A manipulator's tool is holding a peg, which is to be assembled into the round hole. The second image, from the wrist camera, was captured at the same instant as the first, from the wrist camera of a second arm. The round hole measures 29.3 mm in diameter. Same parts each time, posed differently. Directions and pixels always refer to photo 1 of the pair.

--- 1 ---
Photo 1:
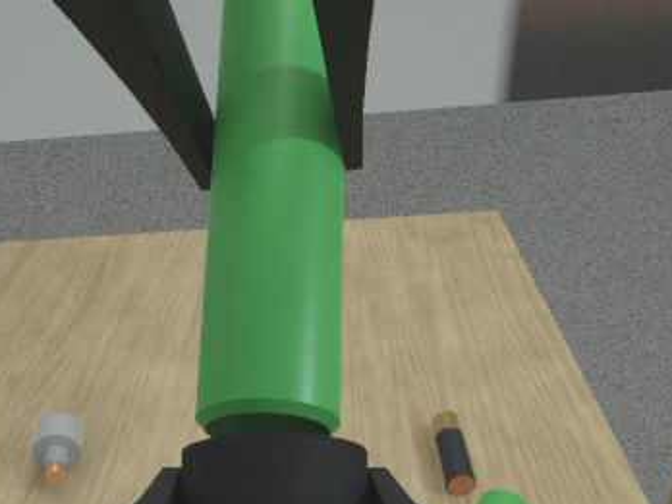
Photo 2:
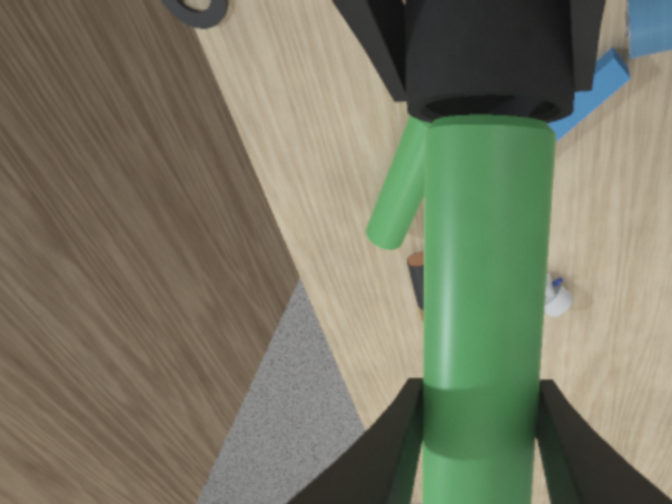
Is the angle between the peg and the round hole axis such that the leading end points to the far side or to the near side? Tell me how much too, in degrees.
3° to the near side
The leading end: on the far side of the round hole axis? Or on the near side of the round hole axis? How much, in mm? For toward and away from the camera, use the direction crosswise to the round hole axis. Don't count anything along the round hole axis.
5.2 mm to the near side
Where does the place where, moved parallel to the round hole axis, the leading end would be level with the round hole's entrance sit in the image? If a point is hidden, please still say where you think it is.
(267, 449)

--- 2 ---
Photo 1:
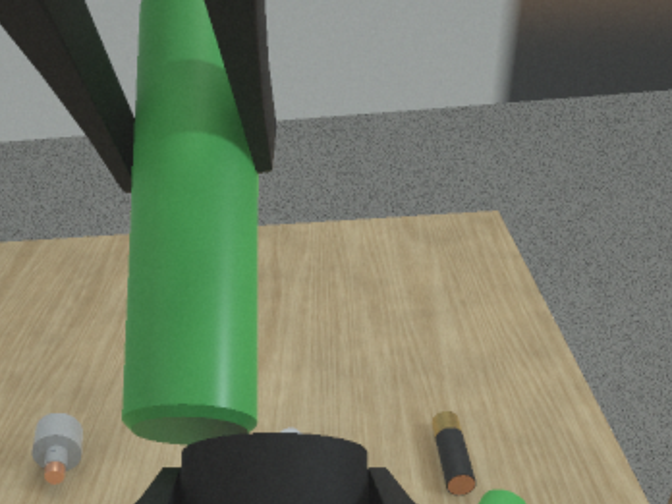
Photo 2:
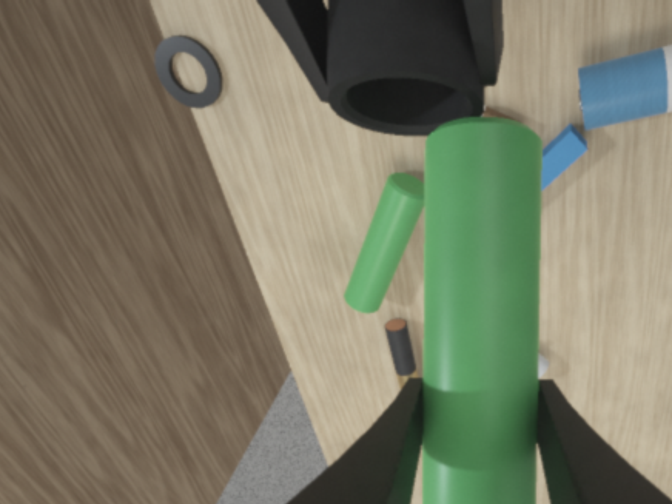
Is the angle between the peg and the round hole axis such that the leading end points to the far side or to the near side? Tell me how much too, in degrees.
0°
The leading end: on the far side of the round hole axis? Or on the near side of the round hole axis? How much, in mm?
6.7 mm to the far side
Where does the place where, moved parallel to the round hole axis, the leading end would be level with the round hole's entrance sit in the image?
(189, 460)

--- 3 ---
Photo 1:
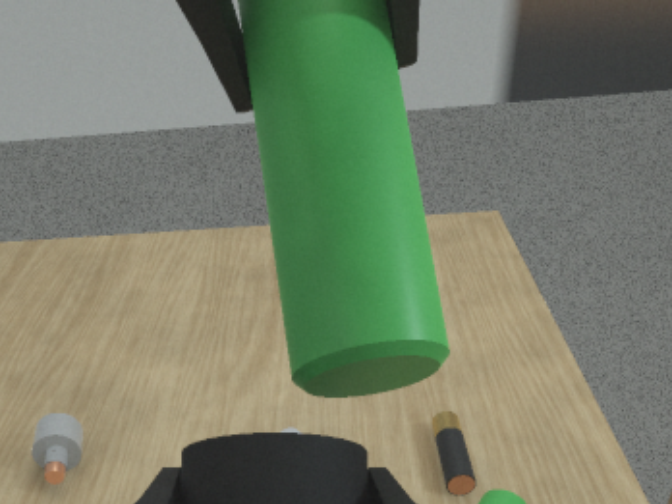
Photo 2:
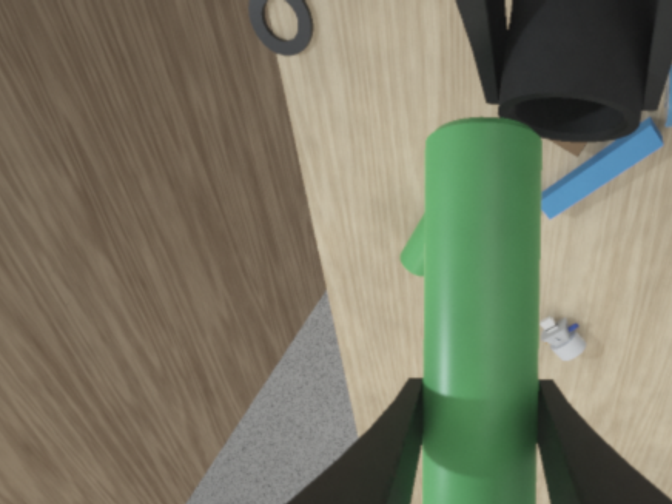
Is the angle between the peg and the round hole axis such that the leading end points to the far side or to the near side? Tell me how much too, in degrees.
3° to the far side
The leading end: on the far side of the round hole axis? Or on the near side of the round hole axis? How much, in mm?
16.0 mm to the near side
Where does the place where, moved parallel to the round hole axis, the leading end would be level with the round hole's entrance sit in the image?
(373, 434)
